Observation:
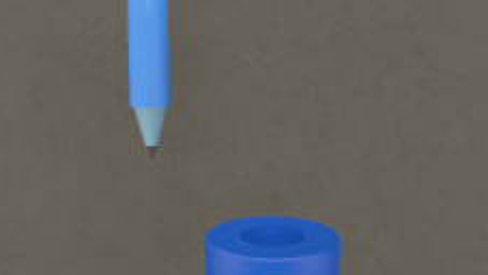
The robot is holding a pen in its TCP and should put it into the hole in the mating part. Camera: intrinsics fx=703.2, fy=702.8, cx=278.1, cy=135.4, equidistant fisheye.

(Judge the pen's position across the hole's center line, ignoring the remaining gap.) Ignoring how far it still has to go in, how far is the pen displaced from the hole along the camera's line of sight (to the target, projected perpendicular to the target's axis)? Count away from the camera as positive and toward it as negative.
+17.8 mm
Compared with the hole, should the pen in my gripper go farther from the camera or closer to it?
It should go closer to the camera.
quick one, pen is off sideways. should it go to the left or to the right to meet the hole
to the right
